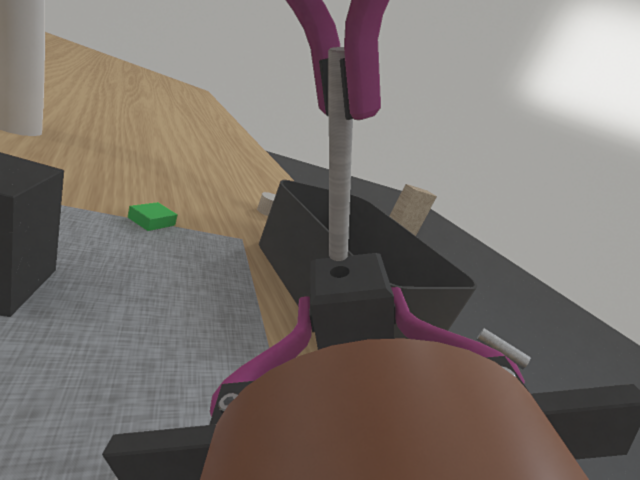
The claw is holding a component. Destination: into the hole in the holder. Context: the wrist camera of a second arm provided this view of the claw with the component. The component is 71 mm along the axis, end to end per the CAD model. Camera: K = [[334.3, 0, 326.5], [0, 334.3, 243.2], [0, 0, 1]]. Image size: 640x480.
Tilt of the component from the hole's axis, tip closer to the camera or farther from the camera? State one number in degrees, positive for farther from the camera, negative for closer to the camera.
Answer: 6

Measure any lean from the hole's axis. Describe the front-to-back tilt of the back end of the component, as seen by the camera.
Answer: Leaning toward the camera

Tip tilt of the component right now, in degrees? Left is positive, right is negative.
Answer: +5°

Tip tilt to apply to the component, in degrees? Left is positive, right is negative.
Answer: -5°

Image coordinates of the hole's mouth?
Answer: (339, 271)

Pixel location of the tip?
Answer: (338, 255)

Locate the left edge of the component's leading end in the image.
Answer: (329, 255)

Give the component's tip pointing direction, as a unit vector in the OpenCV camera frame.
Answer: [0.01, 0.80, 0.60]

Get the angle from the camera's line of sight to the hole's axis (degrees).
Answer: 54

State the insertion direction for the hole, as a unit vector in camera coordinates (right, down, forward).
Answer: [0.10, 0.85, 0.51]

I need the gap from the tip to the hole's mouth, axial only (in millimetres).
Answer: 7.8

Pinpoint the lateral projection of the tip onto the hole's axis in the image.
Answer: (338, 255)

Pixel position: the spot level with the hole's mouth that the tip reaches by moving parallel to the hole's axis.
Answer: (339, 271)
